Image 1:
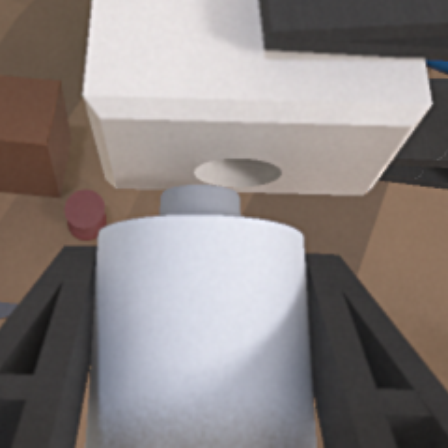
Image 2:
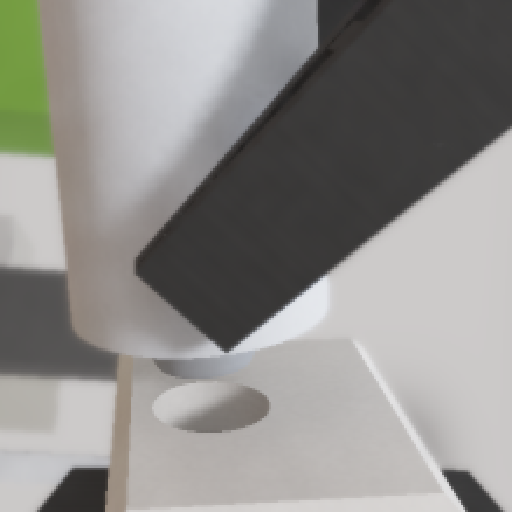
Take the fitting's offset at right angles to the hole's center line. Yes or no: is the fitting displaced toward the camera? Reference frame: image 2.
No
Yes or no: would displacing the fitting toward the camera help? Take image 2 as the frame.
Yes
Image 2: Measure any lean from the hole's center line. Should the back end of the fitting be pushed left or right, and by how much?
Right, 3.1°
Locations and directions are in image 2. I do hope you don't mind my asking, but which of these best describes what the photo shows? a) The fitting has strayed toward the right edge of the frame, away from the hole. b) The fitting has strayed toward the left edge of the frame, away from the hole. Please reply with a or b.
b
